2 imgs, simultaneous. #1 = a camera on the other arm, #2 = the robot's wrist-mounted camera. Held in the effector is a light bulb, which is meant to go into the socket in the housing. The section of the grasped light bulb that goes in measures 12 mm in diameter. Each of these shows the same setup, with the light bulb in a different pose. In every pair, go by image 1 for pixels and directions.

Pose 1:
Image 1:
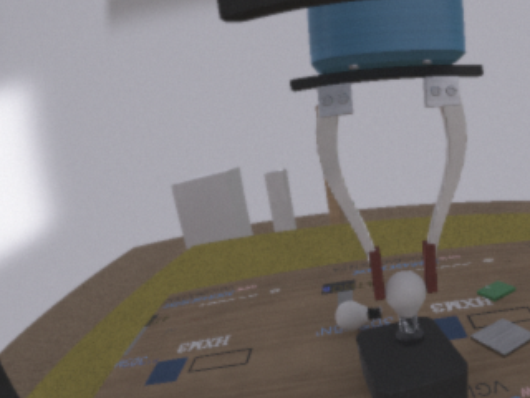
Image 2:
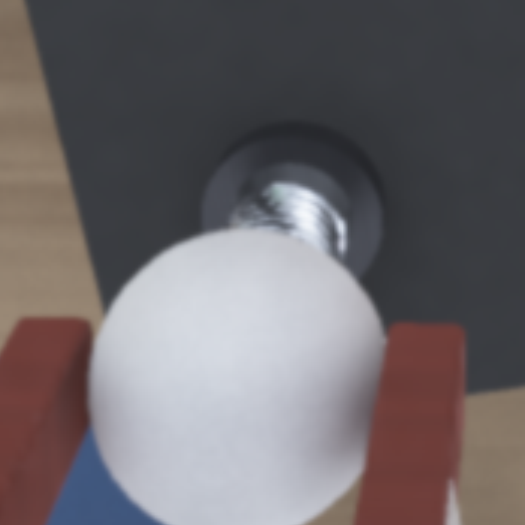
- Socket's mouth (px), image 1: (409, 333)
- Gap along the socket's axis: 0.0033 m

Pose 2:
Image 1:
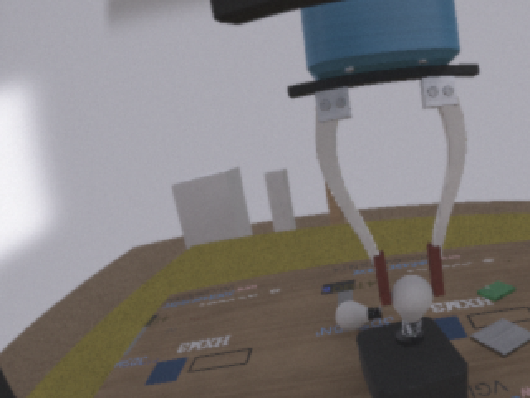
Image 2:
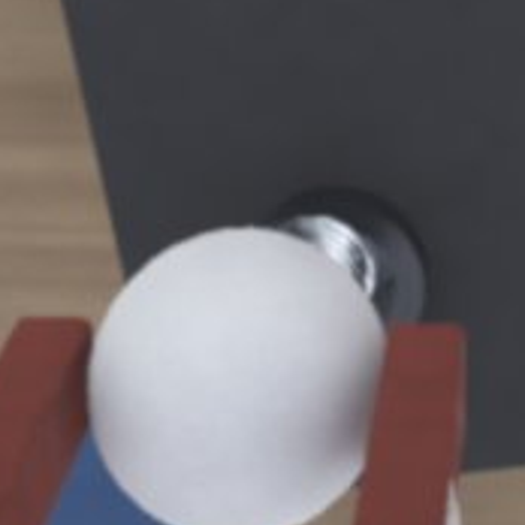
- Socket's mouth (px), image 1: (409, 333)
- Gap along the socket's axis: 0.0024 m

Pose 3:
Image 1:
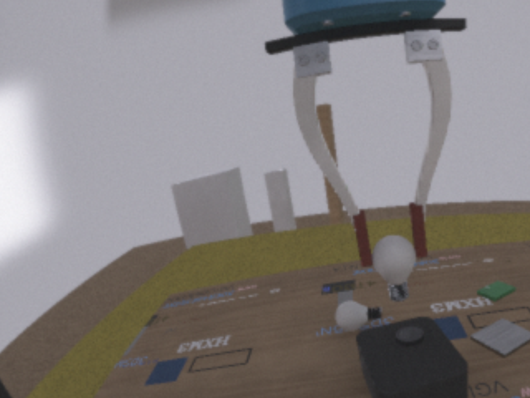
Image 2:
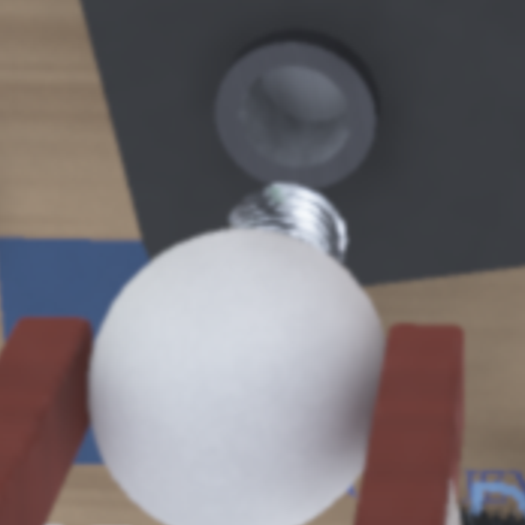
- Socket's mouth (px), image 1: (409, 333)
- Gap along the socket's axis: 0.0271 m
